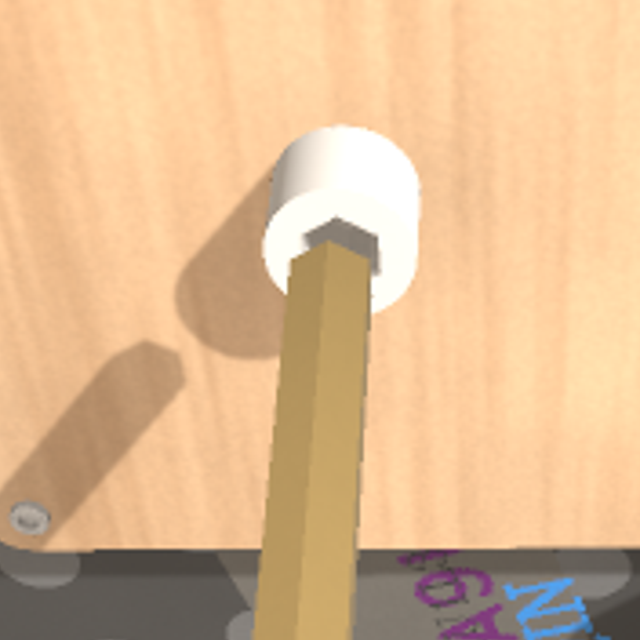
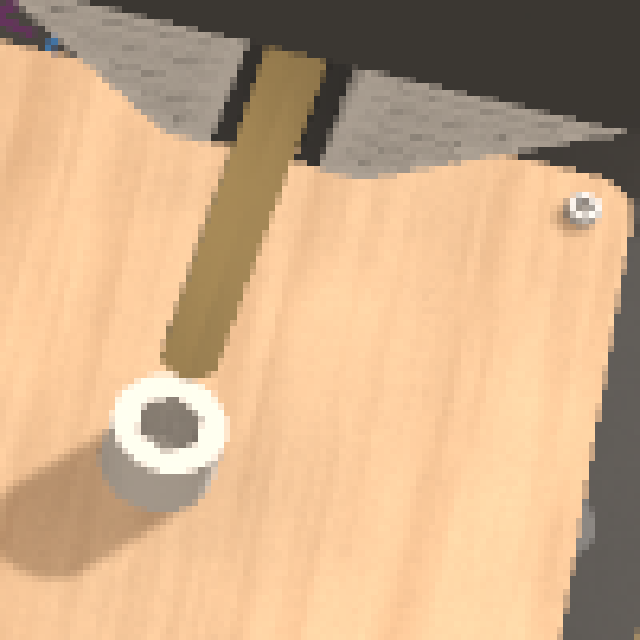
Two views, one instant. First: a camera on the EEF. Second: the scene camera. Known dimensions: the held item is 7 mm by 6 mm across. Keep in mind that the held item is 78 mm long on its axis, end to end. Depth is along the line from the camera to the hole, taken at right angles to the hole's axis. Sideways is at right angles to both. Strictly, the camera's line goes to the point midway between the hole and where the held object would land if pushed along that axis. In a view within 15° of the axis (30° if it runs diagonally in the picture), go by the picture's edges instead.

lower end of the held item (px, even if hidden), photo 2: (189, 356)

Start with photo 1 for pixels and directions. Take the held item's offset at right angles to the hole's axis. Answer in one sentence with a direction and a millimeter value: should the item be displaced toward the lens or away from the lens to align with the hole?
It should be displaced 4.0 mm away from the lens.
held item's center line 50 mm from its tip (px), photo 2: (277, 107)

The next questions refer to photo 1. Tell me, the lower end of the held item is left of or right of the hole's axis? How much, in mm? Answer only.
left, 0.6 mm
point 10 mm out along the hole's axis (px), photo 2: (185, 376)

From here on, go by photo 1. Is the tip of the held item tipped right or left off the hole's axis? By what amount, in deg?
left, 0.7 deg
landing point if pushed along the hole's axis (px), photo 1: (337, 212)
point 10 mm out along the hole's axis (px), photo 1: (333, 335)
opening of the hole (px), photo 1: (340, 255)
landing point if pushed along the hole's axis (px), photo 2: (177, 393)
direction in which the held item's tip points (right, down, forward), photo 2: [0.01, 0.48, 0.88]

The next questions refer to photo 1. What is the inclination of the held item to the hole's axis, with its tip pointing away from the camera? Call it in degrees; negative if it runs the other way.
-1.4
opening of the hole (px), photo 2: (169, 423)
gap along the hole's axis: 7.8 mm
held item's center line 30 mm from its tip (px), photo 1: (309, 568)
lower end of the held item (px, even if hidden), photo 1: (331, 274)
